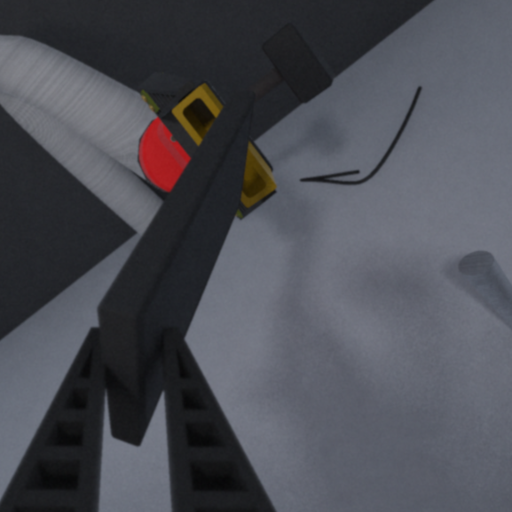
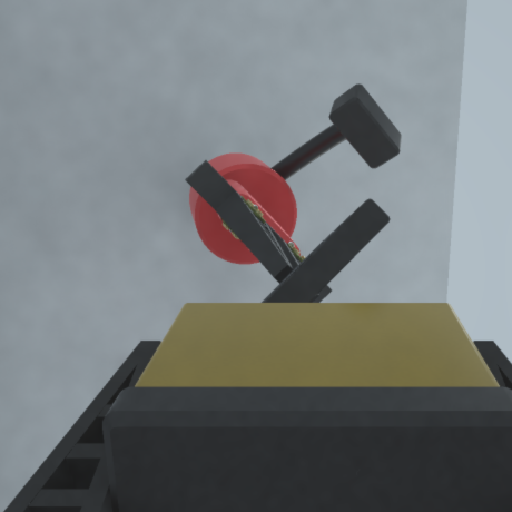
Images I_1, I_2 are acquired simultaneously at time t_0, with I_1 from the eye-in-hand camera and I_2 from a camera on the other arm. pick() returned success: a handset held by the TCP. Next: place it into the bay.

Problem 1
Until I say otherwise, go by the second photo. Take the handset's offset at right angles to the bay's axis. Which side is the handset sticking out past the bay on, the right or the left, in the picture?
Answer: left
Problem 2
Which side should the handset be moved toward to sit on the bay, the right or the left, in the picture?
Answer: right
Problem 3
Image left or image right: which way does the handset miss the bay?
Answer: Image left
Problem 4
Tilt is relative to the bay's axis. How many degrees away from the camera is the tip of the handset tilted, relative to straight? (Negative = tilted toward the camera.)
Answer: -20°
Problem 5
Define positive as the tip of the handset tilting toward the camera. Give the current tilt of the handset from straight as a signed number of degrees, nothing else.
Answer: 20
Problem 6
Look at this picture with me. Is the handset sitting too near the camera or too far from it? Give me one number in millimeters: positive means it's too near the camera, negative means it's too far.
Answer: +6.7 mm
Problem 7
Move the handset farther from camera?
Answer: Yes
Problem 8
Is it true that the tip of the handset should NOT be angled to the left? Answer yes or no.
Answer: no
